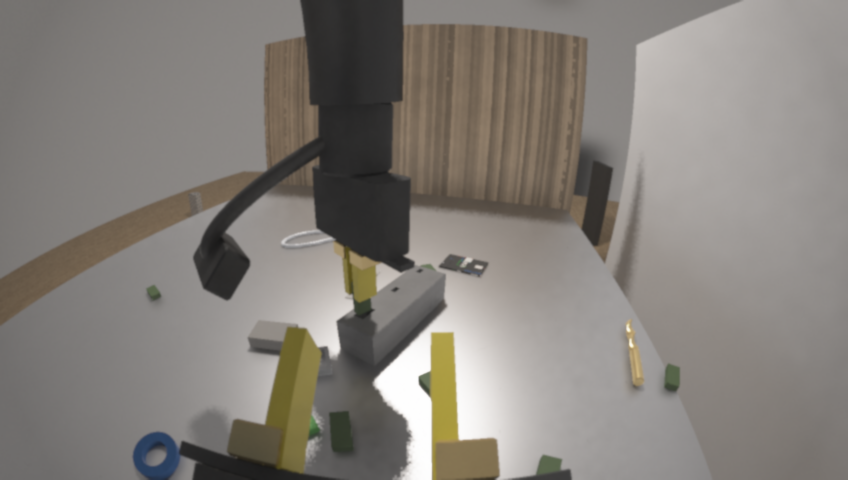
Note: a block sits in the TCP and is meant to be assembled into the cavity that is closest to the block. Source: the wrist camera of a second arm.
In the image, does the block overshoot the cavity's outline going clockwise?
Yes.

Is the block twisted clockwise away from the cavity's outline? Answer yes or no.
Yes

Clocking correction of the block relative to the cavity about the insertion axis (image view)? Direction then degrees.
CCW 15 deg

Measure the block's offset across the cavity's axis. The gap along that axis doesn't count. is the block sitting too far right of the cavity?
no

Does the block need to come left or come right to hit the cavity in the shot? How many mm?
Right, 2 mm
